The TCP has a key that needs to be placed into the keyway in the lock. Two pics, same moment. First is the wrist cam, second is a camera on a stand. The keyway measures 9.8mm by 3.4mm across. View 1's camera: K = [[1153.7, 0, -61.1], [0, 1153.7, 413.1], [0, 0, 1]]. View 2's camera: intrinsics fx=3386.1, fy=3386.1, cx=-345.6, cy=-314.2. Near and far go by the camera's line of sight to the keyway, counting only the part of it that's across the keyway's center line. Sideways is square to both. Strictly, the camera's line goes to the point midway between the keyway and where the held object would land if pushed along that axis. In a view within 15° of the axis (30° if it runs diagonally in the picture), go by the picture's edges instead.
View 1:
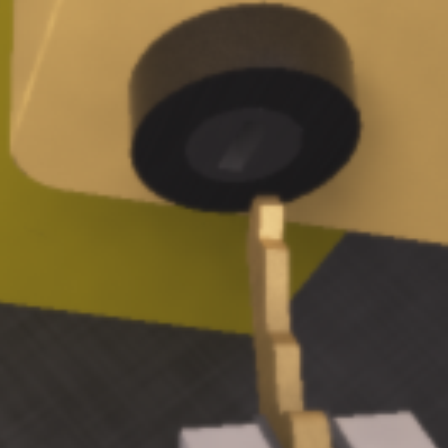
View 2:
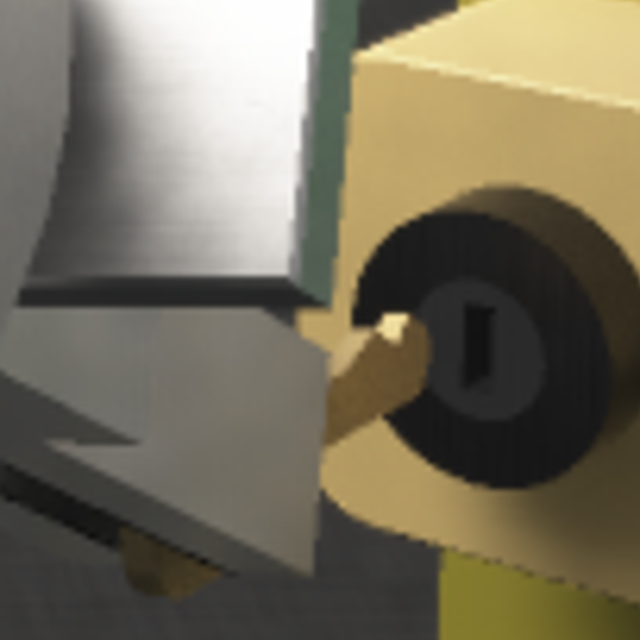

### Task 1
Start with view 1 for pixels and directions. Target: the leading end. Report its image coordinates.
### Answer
(263, 203)
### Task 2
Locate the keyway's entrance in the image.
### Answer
(243, 146)
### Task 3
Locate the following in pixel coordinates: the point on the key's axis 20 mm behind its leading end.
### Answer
(276, 343)
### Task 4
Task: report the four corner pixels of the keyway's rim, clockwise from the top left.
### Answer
(245, 120), (270, 124), (241, 170), (217, 167)
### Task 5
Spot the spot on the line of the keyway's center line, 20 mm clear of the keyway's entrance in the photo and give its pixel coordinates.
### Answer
(253, 273)
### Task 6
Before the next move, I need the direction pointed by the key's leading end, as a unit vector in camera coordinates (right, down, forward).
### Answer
[0.05, -0.90, 0.44]
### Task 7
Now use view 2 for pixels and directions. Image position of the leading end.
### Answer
(417, 340)
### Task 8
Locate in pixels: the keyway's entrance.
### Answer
(478, 350)
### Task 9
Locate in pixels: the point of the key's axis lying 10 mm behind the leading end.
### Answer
(367, 368)
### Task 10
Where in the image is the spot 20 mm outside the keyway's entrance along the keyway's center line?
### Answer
(381, 406)
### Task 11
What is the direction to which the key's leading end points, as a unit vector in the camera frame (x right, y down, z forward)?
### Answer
[0.66, -0.13, 0.74]
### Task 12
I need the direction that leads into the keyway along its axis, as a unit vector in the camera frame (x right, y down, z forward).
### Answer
[0.66, -0.13, 0.74]
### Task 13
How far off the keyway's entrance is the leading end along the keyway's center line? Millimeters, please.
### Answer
12.8 mm
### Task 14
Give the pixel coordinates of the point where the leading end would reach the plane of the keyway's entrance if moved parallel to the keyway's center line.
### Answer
(478, 306)
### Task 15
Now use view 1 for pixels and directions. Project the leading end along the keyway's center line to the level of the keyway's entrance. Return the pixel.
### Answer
(256, 123)
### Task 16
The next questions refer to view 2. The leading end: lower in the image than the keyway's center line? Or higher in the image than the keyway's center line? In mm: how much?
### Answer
3.7 mm higher
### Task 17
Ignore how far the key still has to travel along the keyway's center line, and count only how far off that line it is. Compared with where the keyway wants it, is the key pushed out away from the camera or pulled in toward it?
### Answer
Pulled in
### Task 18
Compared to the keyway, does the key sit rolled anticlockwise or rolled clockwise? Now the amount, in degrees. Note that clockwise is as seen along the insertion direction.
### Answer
10° anticlockwise
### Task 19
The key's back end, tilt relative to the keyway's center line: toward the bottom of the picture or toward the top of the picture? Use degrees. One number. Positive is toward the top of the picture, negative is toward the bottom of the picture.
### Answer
0
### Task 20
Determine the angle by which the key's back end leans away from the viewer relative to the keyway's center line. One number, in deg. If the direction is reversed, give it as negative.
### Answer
0
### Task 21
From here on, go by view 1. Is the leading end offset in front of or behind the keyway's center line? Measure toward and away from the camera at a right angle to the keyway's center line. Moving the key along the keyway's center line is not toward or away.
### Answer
In front
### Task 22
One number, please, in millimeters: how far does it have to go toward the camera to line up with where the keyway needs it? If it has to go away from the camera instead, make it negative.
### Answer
-4.3 mm
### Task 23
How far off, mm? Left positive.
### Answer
-1.9 mm
